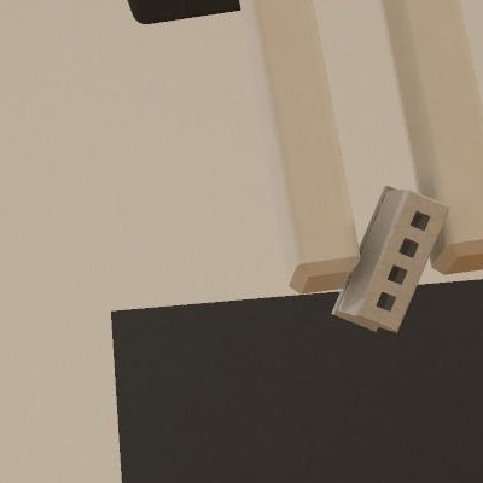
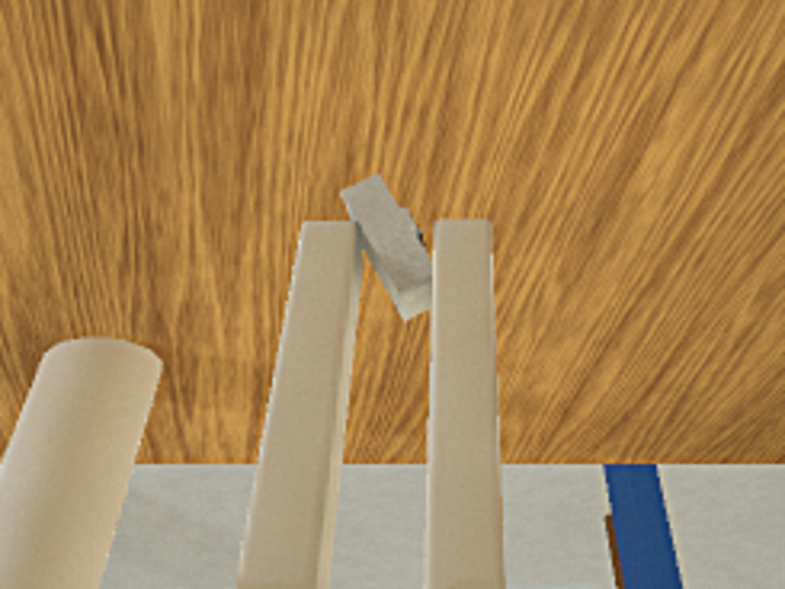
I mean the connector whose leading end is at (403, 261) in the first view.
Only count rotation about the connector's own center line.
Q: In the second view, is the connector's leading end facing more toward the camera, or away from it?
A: away
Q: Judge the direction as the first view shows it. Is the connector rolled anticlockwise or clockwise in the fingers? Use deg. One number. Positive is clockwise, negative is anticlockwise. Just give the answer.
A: +29
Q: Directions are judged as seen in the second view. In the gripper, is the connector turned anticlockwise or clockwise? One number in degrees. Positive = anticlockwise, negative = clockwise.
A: +29
